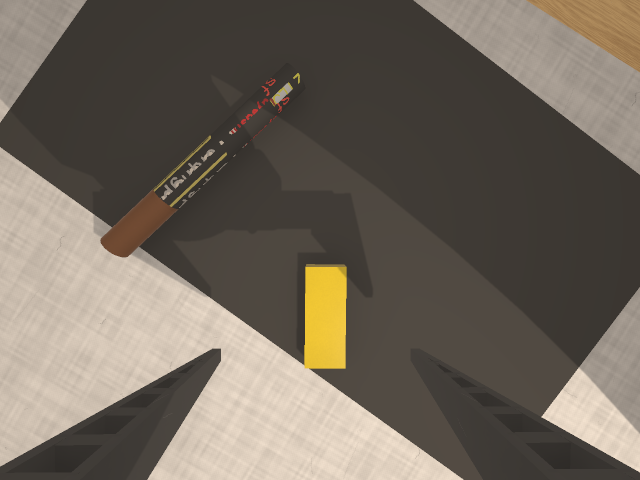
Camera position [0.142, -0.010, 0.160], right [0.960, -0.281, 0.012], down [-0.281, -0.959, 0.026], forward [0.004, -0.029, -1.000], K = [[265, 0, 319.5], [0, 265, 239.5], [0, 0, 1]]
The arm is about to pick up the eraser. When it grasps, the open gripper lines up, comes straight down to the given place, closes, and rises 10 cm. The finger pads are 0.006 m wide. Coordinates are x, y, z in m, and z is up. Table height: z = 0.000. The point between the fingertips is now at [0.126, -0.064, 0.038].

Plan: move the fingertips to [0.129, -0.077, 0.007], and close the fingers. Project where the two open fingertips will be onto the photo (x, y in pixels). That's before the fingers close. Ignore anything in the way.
[252, 350] and [403, 350]

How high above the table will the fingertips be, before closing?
0.007 m

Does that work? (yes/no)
yes

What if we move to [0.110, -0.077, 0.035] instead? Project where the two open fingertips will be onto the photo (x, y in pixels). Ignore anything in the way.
[199, 388] and [384, 388]
